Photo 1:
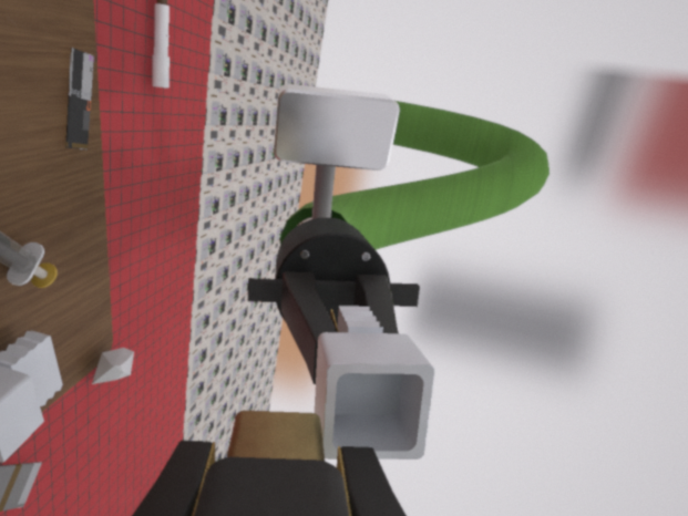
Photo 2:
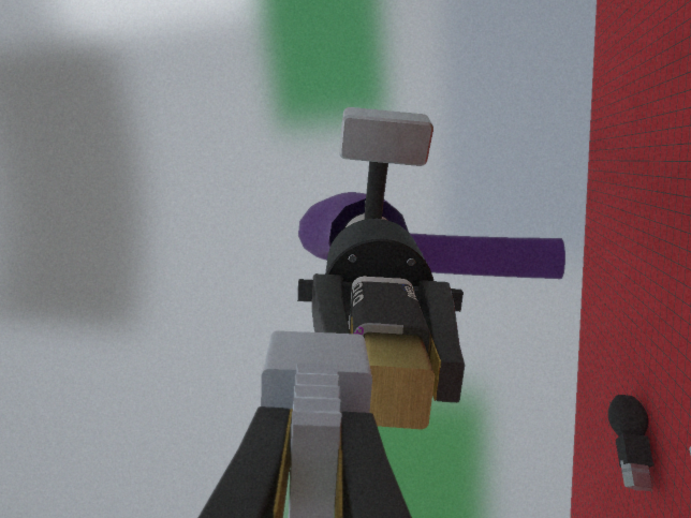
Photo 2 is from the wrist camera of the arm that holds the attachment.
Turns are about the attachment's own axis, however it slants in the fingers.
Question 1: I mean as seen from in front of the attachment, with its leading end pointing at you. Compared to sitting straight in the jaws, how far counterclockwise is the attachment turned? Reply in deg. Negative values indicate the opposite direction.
0.0
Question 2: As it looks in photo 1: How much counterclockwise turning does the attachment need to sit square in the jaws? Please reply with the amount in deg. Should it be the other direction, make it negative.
0.0
